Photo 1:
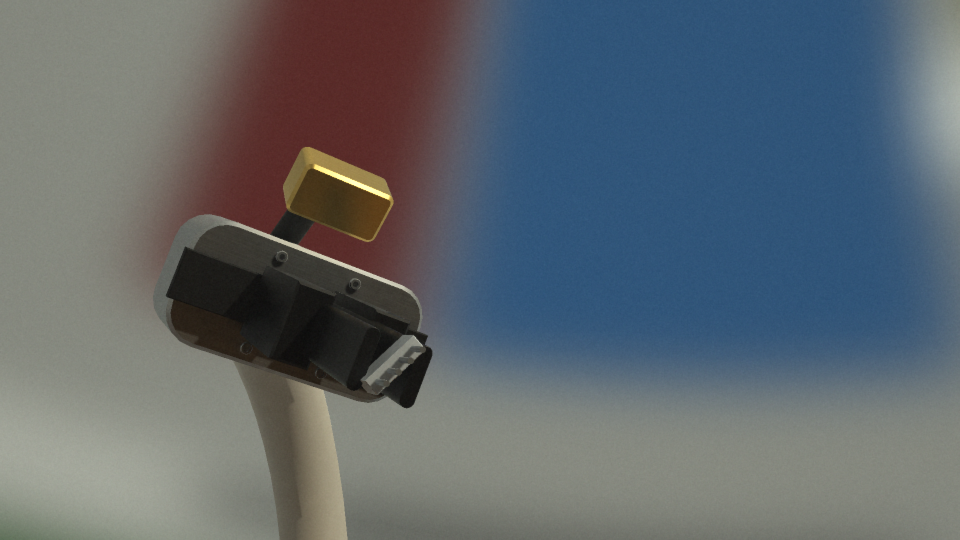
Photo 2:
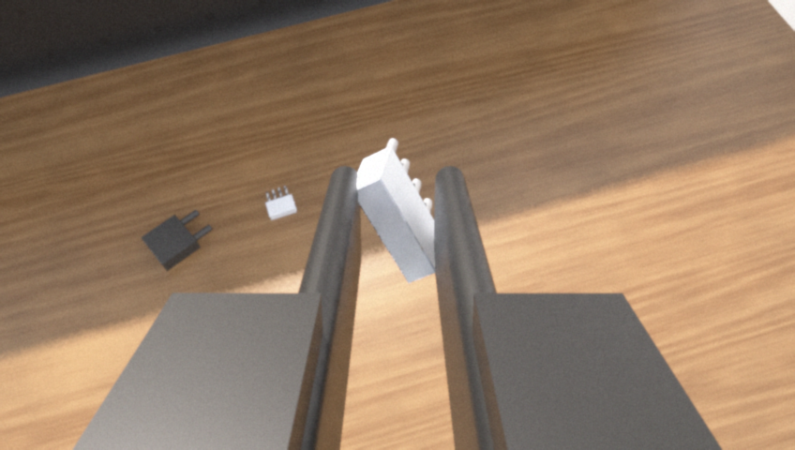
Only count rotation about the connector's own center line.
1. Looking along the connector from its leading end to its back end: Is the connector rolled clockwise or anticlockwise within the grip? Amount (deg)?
29° clockwise
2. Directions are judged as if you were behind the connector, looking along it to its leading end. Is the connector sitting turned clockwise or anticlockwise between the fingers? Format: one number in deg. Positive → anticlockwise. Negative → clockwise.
29
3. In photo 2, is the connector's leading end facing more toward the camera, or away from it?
away
